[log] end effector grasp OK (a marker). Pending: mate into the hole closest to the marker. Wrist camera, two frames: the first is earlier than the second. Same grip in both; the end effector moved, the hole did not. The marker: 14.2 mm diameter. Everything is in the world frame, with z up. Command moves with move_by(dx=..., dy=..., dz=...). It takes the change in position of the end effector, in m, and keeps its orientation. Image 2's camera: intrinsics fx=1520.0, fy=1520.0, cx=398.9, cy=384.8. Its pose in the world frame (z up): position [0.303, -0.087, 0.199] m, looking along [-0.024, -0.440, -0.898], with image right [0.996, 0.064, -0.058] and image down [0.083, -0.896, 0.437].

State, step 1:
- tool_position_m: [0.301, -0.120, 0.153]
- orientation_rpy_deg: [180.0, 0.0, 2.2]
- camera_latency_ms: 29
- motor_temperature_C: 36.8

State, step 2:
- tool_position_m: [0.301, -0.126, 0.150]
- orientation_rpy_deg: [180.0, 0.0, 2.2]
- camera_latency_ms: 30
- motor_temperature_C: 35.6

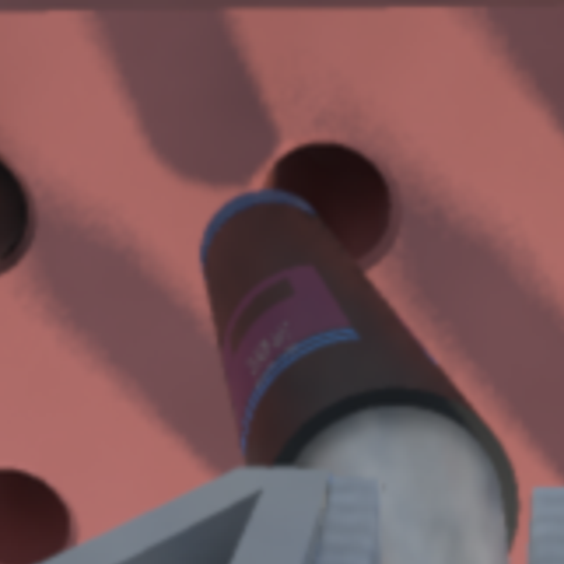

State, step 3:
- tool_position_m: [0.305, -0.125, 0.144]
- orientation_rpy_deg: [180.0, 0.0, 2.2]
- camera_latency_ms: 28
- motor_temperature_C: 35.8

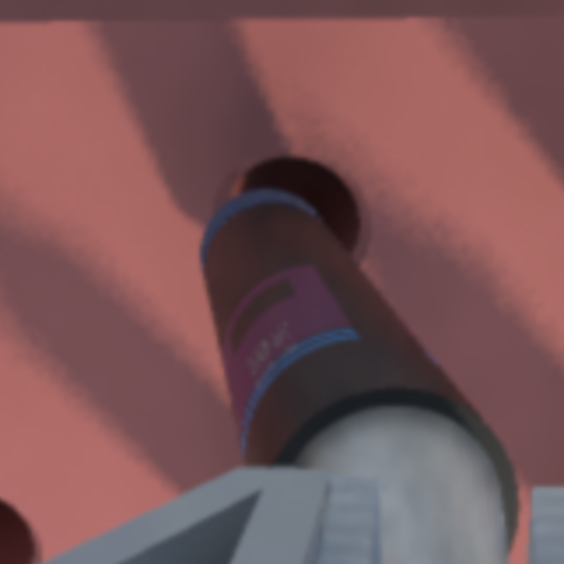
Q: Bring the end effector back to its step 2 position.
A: move_by(dx=-0.004, dy=-0.001, dz=0.006)
